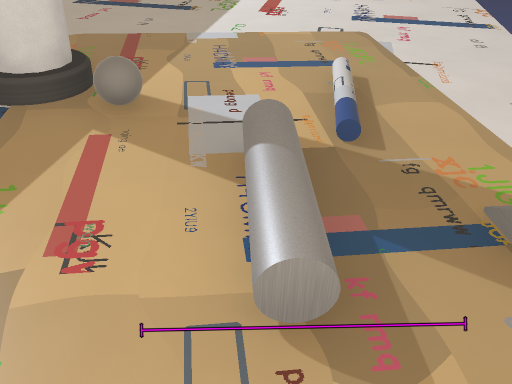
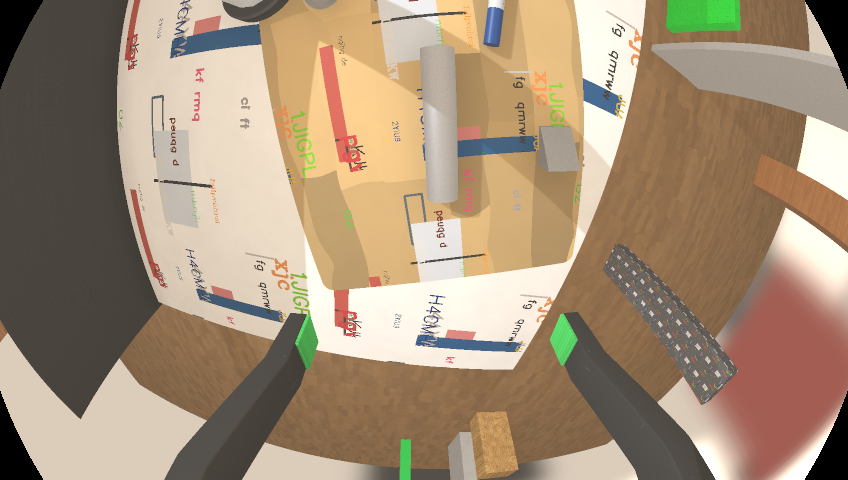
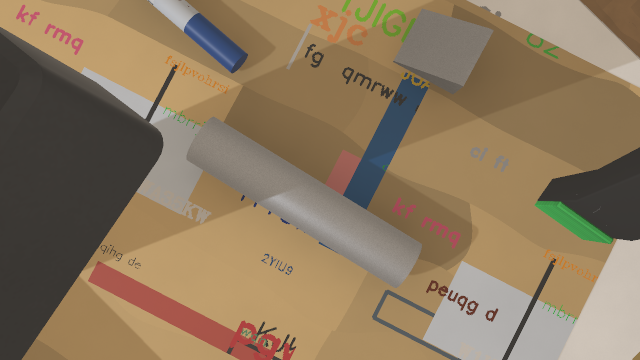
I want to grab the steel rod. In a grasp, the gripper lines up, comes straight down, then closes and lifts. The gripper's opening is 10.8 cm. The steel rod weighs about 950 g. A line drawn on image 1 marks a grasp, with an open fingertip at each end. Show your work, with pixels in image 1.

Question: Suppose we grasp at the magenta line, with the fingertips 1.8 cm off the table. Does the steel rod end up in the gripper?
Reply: Open fingertips: (141, 330) and (465, 323)
Way in: clear.
Between the pads: nothing. They close 1.0 cm to the side of it.
Answer: No.
